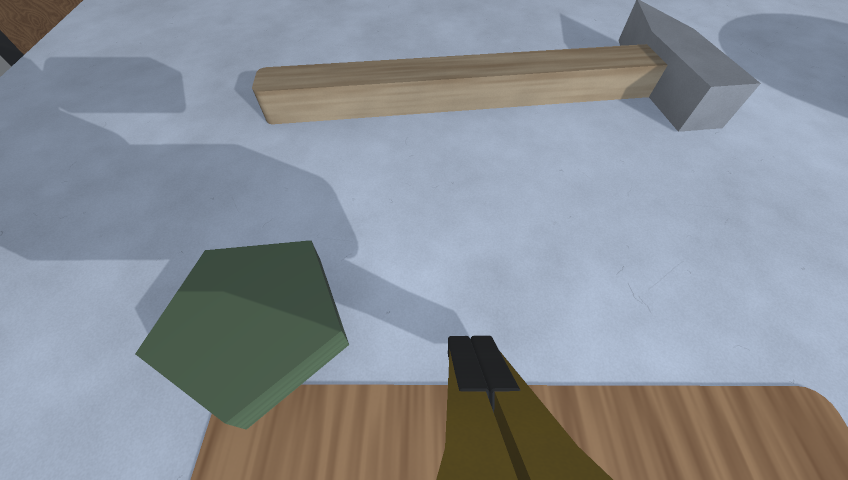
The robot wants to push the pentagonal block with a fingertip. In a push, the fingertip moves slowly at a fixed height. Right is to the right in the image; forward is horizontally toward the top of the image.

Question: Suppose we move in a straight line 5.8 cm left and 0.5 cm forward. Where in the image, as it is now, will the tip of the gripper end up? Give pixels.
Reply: (315, 333)

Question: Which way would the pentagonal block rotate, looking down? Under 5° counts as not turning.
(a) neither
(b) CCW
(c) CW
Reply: a

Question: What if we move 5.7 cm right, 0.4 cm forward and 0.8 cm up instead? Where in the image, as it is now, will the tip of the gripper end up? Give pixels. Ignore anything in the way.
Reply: (630, 327)

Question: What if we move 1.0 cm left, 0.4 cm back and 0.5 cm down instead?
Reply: (443, 360)

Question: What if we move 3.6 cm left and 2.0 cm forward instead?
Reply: (377, 297)

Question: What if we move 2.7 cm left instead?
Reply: (396, 345)

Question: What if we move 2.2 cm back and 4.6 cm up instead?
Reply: (500, 377)

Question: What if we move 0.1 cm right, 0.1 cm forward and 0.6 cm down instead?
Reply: (471, 348)
